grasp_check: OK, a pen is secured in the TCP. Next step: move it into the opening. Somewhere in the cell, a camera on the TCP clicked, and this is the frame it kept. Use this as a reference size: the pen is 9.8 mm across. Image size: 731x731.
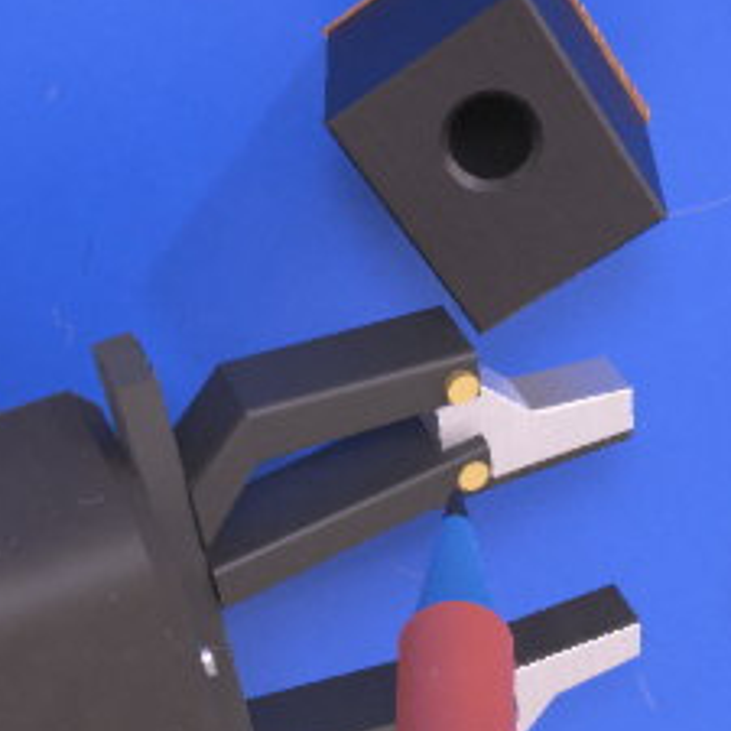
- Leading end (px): (455, 492)
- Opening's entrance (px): (491, 141)
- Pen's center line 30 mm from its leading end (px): (455, 705)
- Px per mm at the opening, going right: 8.0
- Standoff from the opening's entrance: 83.6 mm
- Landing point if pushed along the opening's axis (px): (434, 120)
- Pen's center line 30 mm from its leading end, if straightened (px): (467, 694)
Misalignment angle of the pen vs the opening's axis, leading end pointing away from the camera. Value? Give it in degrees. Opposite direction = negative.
-2
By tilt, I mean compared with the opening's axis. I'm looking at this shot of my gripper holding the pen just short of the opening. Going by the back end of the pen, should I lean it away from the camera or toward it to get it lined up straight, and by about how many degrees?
Toward the camera, 2°
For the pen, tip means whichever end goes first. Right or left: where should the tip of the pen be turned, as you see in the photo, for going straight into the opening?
left
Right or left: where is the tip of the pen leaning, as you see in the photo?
right
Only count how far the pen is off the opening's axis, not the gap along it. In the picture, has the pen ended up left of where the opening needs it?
Yes
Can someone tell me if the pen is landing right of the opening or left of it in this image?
It's landing left of it.
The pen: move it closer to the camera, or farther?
Farther
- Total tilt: 3°
